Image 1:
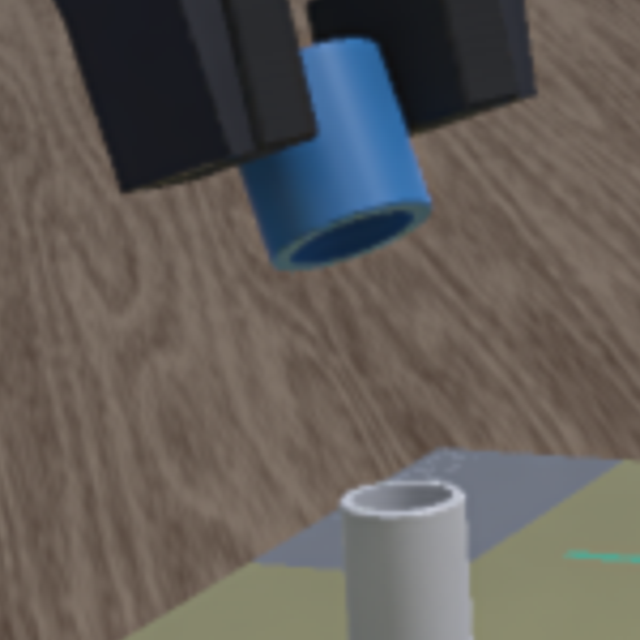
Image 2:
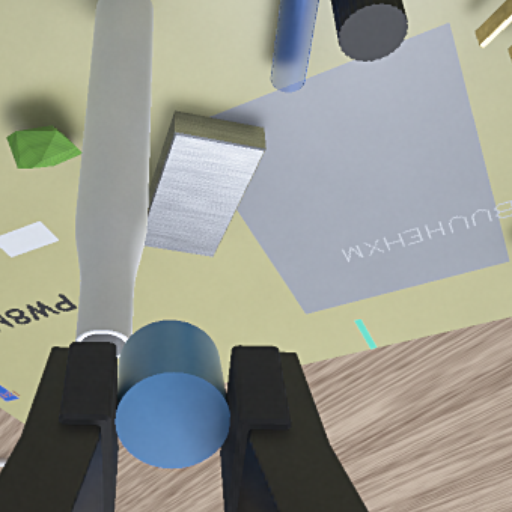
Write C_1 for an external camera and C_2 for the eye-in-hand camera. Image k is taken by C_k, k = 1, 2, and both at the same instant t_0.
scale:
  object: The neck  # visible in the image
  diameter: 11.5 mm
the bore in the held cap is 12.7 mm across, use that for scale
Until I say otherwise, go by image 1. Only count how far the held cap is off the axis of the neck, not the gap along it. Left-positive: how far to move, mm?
-3.2 mm

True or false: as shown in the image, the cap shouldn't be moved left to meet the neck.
True

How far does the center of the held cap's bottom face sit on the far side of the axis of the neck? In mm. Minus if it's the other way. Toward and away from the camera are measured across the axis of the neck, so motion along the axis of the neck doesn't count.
+27.5

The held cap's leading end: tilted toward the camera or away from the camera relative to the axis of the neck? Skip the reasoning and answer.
Toward

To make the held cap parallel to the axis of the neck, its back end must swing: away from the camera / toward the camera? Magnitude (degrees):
Toward, 26.3°

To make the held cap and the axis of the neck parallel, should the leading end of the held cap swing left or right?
Left

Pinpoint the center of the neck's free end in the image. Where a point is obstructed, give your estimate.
(402, 496)

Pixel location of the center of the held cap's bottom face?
(352, 238)

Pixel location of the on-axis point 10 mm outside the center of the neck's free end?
(395, 389)

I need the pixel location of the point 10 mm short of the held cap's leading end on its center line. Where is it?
(319, 141)

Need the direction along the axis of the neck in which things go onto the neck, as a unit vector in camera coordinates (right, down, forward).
[0.07, 0.93, 0.37]

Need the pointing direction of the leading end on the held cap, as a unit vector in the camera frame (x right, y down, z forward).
[0.32, 0.94, -0.09]

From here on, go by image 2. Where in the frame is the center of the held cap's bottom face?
(169, 364)

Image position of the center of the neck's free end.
(103, 345)

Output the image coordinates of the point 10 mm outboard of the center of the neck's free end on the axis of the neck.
(100, 389)

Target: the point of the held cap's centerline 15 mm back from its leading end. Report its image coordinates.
(172, 415)

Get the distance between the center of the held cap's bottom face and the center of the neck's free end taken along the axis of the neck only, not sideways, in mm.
18.2 mm

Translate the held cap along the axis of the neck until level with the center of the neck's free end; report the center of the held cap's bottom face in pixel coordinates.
(170, 274)

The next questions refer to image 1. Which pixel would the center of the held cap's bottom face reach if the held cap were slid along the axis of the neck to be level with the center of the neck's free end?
(364, 423)
